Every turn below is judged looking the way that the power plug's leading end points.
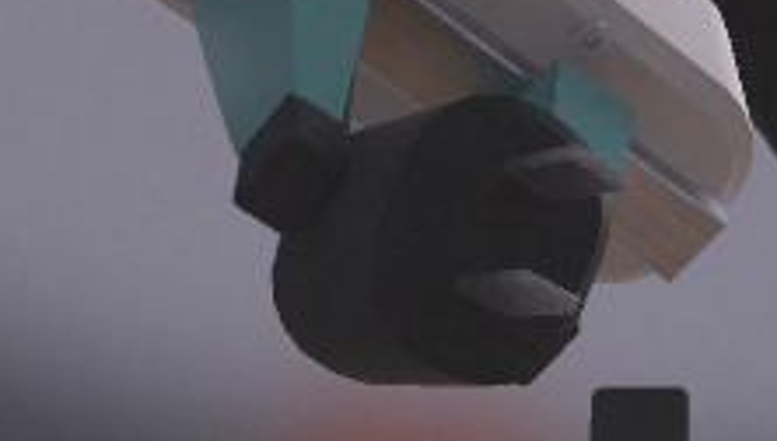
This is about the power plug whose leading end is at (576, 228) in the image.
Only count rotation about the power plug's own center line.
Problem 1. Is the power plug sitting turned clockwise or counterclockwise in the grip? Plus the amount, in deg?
clockwise, 6°

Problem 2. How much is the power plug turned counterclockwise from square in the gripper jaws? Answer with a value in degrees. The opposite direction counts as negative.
-6
